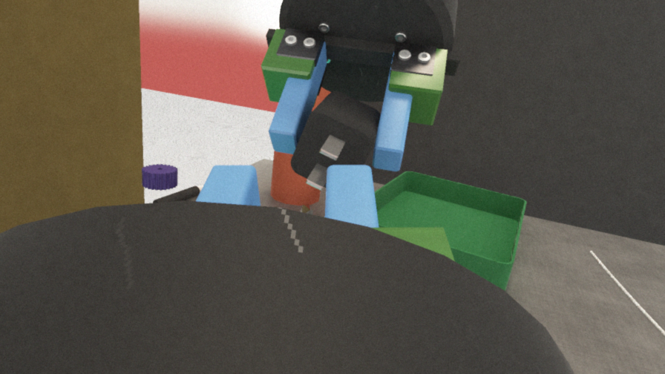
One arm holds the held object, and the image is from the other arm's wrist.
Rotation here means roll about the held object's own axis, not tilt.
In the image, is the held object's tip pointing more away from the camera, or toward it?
toward
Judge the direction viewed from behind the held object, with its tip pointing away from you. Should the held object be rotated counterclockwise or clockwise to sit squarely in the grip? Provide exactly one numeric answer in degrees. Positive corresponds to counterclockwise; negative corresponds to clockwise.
-18
